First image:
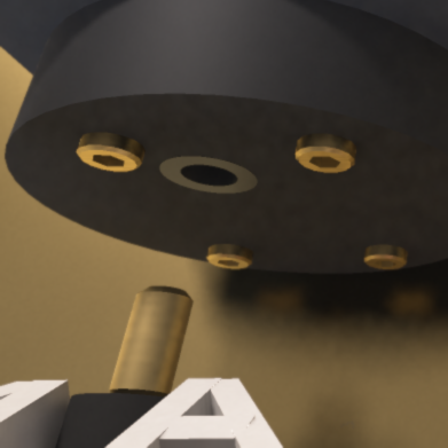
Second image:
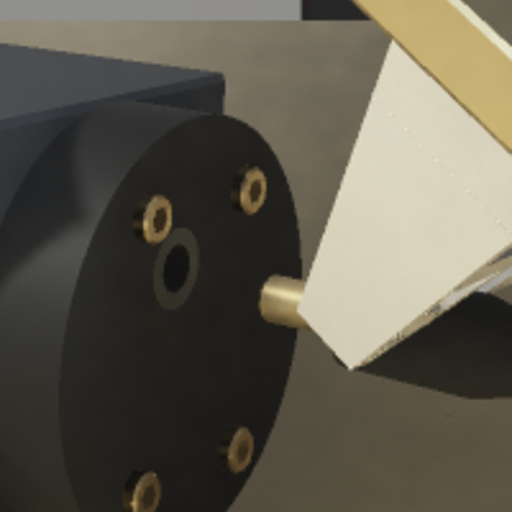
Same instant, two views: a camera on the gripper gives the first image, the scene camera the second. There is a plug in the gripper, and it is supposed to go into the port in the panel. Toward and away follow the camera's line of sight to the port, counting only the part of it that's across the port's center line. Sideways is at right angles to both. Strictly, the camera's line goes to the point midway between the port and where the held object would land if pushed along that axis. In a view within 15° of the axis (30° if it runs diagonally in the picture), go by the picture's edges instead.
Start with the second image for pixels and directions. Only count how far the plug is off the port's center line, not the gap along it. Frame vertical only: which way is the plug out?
Toward the bottom
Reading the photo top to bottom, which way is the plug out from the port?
Toward the bottom
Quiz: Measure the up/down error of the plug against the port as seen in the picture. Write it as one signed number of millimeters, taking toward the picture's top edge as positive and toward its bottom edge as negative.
-1 mm
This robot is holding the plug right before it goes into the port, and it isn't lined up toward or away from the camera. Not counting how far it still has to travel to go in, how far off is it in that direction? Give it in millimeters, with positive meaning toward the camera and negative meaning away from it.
+1 mm
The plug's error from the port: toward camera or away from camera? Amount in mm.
Toward camera, 1 mm.
